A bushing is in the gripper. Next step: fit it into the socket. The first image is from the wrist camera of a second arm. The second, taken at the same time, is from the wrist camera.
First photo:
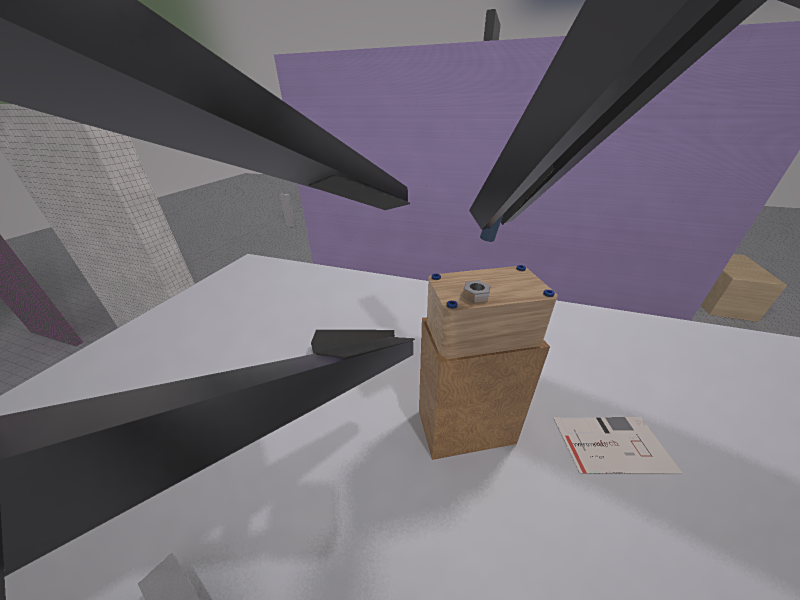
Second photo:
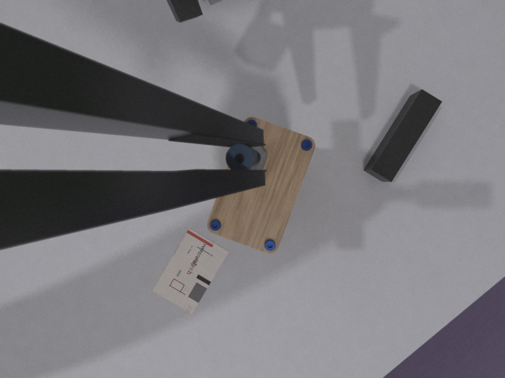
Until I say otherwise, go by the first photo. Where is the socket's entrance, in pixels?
(477, 286)
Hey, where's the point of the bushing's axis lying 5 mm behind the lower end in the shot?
(489, 230)
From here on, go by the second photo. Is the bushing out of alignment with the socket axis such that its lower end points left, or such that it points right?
Right
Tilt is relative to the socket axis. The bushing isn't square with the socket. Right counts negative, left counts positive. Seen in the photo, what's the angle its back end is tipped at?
6°
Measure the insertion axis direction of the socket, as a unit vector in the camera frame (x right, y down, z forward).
[0.02, -0.03, 1.00]
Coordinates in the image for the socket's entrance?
(252, 157)
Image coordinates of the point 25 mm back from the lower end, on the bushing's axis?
(239, 158)
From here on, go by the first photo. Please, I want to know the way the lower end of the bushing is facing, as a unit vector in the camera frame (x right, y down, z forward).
[-0.14, 0.81, 0.57]
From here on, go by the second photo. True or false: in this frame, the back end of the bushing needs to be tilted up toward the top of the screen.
True
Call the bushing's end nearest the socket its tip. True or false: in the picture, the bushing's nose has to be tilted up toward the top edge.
False
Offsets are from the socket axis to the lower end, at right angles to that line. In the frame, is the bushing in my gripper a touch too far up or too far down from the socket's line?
down
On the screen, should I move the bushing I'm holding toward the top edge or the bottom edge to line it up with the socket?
top
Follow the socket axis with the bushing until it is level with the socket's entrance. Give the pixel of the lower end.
(250, 159)
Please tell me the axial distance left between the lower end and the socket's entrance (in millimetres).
32.6 mm
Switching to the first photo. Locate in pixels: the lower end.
(487, 238)
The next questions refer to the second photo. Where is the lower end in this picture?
(248, 155)
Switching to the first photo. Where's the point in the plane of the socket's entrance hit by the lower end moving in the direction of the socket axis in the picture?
(479, 286)
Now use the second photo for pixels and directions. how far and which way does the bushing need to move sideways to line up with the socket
1.0 mm right
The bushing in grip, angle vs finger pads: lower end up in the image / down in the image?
Up
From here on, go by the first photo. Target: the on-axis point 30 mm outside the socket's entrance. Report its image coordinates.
(483, 242)
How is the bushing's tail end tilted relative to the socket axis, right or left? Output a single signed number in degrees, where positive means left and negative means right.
-9
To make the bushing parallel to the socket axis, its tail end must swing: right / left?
Left
